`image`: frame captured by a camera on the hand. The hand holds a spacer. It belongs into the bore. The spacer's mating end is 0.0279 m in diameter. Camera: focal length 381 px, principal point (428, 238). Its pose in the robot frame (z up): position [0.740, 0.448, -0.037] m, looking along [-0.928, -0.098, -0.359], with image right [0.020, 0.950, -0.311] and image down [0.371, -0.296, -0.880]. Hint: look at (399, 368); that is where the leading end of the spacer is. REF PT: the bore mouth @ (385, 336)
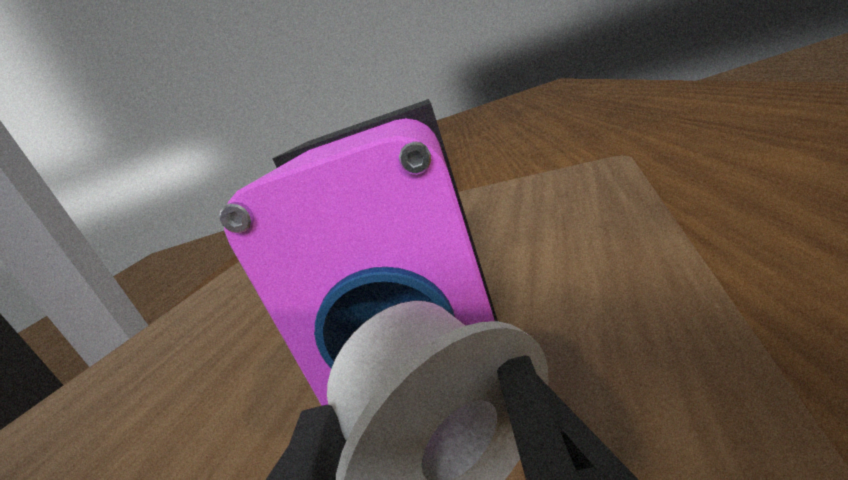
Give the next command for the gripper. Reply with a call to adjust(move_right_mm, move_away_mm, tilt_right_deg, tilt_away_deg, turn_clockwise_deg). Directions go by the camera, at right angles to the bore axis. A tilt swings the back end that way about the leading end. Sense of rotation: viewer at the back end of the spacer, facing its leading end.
adjust(-3.6, 5.7, -32, 5, 0)
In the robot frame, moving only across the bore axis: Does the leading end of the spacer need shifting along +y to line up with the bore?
no
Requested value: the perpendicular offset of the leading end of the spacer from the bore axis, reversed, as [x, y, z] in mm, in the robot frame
[0.0, -5.7, -3.6]
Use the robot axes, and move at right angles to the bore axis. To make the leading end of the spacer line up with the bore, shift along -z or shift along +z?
-z
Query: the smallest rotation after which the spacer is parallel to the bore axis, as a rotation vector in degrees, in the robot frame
[0, -10, -31]
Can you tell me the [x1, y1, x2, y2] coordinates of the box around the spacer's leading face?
[327, 301, 458, 433]
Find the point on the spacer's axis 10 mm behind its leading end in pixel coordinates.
(428, 402)
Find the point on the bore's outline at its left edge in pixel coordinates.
(323, 331)
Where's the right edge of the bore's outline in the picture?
(447, 342)
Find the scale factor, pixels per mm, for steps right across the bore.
4.3
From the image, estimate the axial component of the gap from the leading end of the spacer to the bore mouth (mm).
17.1
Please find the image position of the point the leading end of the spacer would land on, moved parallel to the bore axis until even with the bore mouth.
(403, 317)
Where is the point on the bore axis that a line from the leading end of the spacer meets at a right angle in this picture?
(378, 390)
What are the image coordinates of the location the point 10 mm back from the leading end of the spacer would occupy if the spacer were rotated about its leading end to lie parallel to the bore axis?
(396, 410)
